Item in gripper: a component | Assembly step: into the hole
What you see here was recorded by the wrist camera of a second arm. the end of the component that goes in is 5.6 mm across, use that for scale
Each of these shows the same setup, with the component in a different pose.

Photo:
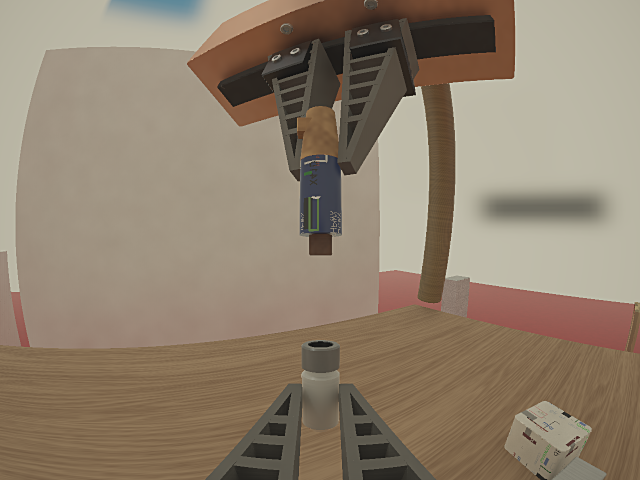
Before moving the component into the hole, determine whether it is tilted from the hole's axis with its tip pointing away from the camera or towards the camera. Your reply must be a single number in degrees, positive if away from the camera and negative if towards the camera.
0
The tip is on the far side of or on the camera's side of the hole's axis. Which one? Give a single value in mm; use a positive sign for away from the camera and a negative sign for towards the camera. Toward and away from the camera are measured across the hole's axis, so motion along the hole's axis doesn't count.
0.0
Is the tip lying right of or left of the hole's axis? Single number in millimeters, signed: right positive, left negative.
0.0
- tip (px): (320, 255)
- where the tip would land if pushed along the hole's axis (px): (320, 344)
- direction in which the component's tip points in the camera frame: [0.00, 0.99, -0.12]

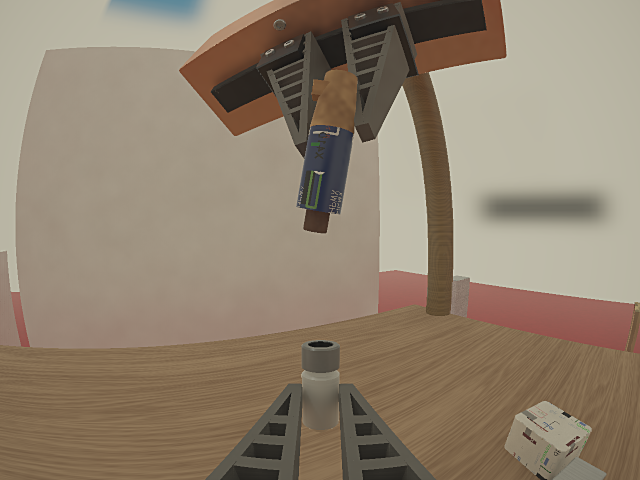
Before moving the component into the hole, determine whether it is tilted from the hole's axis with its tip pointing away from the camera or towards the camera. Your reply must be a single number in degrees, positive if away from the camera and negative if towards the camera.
+13
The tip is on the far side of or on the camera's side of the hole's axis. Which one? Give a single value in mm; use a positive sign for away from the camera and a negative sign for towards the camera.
-3.3
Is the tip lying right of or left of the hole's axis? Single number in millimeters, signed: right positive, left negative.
-1.4
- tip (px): (314, 231)
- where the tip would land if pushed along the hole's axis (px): (314, 347)
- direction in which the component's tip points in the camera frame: [-0.17, 0.98, 0.10]

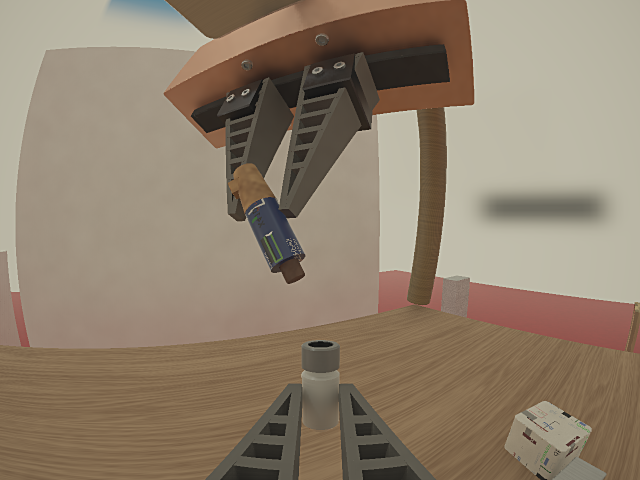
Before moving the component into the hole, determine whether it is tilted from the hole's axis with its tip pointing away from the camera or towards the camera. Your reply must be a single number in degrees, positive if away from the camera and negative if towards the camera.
-15
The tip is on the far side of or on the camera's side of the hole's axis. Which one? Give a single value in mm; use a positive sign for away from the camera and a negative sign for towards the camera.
+7.7
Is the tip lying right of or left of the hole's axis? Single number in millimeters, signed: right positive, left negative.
-6.2
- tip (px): (296, 279)
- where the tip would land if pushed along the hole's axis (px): (296, 337)
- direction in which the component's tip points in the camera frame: [0.46, 0.83, -0.31]

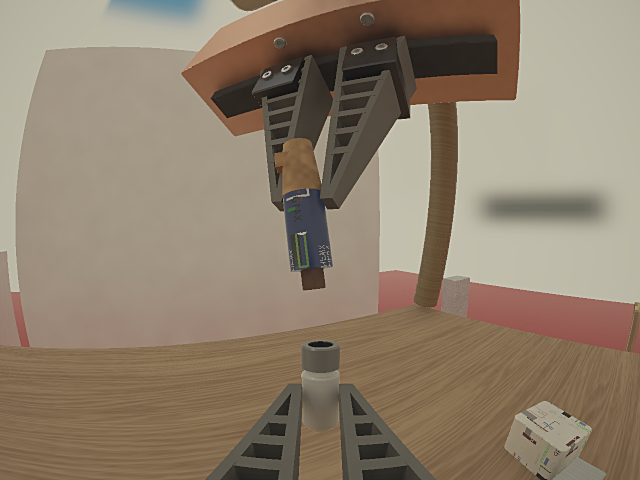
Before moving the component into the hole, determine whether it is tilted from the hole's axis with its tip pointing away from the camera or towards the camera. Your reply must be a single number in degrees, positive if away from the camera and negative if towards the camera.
-3
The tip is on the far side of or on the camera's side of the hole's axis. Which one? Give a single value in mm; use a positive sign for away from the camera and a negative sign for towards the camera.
+0.2
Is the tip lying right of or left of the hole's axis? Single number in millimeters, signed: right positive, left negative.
-1.5
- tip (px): (314, 289)
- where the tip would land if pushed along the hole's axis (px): (314, 344)
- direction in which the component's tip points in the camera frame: [0.13, 0.98, -0.18]

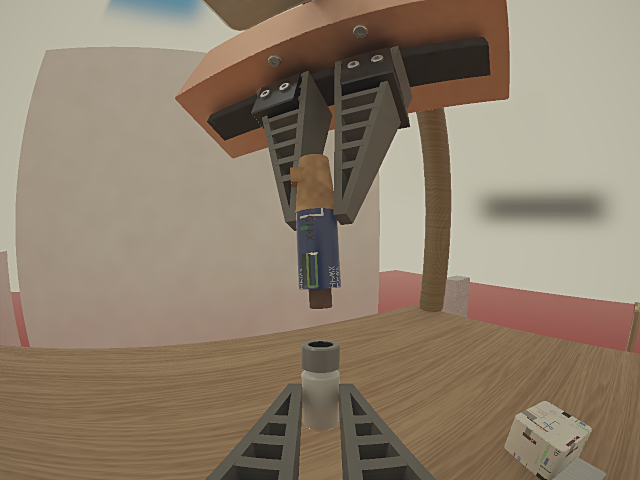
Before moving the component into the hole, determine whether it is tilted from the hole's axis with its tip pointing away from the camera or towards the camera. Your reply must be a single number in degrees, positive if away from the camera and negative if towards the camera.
-2
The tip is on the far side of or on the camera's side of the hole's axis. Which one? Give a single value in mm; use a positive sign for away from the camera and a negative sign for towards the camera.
+1.2
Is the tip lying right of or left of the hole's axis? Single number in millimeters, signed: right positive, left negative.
+0.1
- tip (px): (320, 307)
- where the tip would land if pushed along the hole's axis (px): (320, 343)
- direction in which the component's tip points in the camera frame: [0.05, 0.99, -0.15]

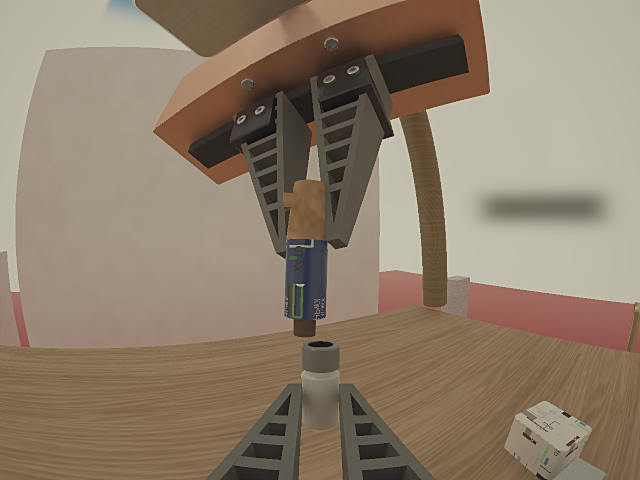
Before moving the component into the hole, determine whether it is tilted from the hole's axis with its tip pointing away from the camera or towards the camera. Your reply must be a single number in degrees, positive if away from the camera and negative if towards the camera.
+1
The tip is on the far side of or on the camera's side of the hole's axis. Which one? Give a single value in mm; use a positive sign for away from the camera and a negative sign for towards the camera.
+2.1
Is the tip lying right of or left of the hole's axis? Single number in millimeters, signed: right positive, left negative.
-4.0
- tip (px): (304, 334)
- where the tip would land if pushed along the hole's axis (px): (304, 342)
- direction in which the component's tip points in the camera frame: [-0.03, 0.99, -0.10]
